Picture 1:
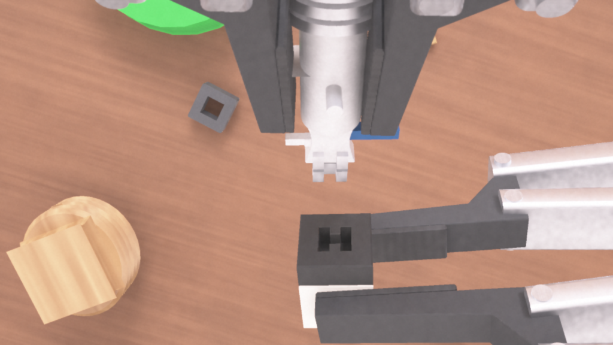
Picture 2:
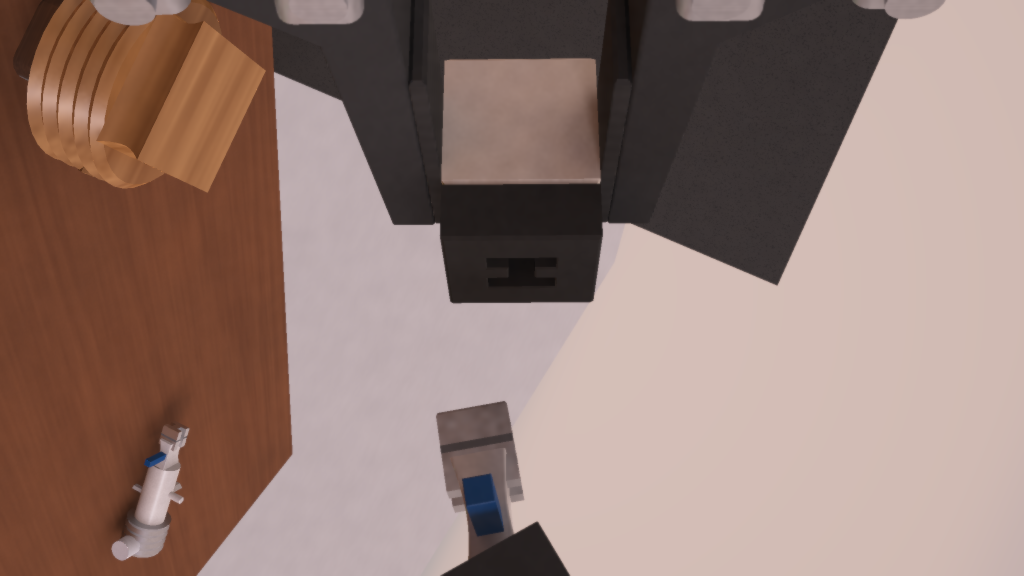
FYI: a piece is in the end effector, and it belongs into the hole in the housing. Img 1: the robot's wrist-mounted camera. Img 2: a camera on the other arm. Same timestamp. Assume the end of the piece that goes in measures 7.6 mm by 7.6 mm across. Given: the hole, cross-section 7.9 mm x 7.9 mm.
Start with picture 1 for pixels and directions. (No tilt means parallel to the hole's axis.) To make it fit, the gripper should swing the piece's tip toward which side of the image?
Right
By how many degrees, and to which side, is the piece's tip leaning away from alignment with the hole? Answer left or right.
3.5 degrees, left
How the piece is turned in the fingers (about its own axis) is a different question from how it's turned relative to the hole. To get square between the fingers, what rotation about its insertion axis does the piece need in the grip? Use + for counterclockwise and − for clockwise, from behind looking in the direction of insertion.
-3.1°
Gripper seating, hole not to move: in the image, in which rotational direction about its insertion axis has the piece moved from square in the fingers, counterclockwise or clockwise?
Counterclockwise
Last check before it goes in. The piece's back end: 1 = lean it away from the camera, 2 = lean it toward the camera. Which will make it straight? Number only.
1
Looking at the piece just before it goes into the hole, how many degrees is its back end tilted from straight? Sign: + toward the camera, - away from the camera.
+9.4°
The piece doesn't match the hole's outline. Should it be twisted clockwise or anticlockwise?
clockwise
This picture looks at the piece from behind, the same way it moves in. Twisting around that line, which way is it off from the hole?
Counterclockwise.
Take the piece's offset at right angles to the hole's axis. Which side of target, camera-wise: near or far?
Far.
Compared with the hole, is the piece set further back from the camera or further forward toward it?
Further back
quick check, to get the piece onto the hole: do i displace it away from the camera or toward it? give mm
toward the camera, 5.3 mm
